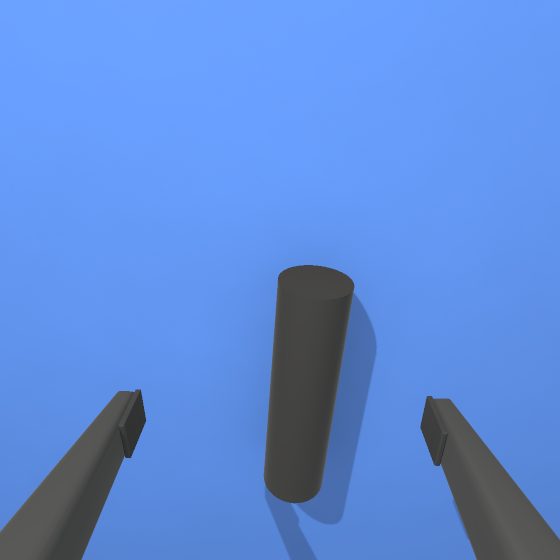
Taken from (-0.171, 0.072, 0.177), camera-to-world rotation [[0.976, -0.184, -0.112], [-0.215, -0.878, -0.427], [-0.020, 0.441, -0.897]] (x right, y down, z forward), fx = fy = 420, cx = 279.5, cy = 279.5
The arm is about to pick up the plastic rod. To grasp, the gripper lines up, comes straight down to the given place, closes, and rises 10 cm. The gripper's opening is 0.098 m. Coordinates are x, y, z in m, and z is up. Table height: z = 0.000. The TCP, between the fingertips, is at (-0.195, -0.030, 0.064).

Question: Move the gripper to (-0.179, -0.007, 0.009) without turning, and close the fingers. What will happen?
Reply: It's held firmly, and lifts cleanly.

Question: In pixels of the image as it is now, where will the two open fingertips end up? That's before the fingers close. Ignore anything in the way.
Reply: (199, 270) and (421, 274)

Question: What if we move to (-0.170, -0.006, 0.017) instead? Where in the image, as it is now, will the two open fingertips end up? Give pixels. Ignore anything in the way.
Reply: (214, 274) and (447, 278)

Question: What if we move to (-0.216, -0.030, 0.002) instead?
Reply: (143, 322) and (343, 326)
